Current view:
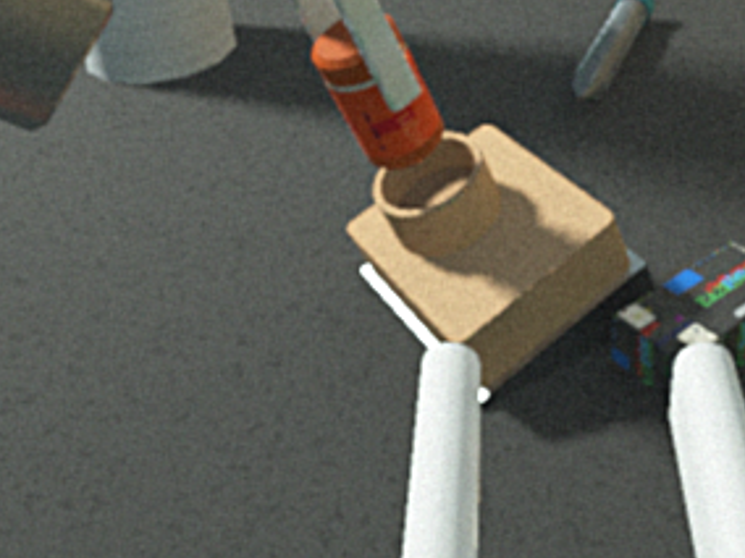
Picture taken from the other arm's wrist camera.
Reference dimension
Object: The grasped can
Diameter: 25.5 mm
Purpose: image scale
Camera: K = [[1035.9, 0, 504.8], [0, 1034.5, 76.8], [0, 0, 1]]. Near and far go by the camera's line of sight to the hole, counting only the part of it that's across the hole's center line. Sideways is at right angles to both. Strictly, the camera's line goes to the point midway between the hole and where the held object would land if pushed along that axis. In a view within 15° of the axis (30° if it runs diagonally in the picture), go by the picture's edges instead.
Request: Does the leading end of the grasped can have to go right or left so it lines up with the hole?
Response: right
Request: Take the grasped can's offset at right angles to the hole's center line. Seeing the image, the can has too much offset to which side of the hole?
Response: The left
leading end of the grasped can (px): [407, 144]
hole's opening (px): [427, 172]
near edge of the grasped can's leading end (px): [417, 163]
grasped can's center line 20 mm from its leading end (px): [383, 97]
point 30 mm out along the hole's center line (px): [391, 103]
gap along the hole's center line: 14 mm
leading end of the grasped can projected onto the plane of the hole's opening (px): [423, 175]
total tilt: 0°
